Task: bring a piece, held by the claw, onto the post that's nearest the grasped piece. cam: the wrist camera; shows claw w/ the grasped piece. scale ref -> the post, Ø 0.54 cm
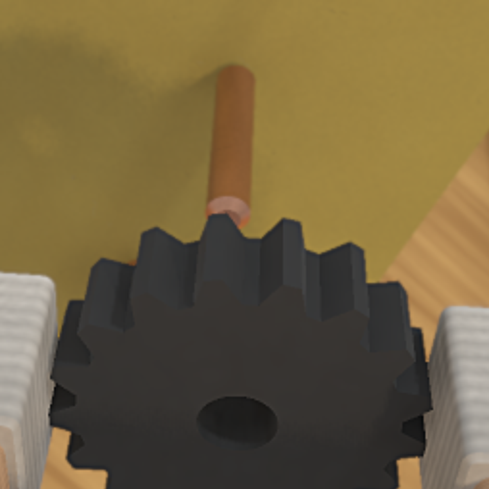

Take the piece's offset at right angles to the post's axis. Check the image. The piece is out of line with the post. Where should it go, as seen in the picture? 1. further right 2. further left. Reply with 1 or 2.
2
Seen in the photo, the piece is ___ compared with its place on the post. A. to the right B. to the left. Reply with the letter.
A
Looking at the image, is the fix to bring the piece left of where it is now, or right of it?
The fix is to bring it left.
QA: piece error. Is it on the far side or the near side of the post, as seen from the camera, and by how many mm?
Near side, 11.3 mm
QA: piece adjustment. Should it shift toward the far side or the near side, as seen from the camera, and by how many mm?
Far side, 11.3 mm
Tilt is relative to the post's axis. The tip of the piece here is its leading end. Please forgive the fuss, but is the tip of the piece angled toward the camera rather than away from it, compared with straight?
No
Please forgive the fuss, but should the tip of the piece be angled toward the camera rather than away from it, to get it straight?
Yes
